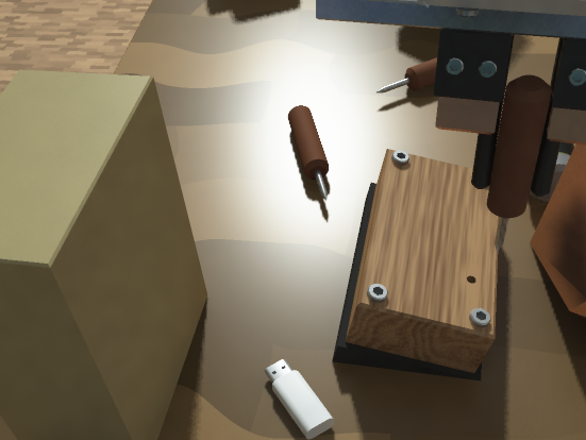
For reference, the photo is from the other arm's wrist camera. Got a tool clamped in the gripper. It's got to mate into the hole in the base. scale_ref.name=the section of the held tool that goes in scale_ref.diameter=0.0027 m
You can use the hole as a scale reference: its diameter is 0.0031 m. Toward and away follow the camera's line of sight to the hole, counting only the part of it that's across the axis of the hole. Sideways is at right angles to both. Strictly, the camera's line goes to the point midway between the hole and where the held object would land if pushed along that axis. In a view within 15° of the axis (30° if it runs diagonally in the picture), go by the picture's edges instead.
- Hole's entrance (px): [471, 279]
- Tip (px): [497, 252]
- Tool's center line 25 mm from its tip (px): [509, 190]
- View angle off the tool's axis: 44°
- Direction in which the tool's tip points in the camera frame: [0.07, 0.67, 0.74]
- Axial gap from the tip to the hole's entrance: 19.0 mm
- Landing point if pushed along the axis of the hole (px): [477, 290]
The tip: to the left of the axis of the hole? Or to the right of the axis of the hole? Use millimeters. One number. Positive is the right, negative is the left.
+3.3
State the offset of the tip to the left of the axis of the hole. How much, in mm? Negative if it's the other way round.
-3.3
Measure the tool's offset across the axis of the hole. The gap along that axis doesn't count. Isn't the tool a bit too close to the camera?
Yes
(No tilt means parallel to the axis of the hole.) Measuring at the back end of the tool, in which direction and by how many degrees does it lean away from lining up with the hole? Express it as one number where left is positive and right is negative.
+11°
